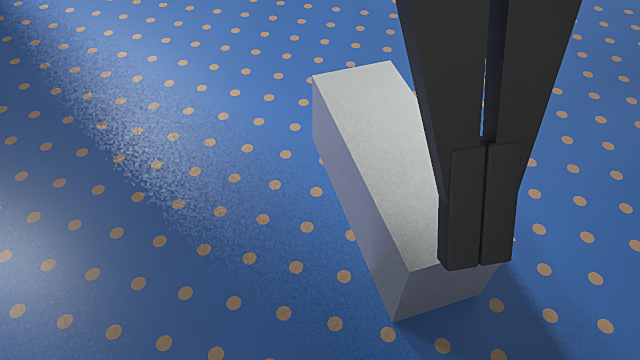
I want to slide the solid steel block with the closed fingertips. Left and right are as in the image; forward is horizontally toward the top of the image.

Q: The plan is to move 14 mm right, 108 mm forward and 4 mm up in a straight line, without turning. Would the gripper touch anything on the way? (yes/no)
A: no
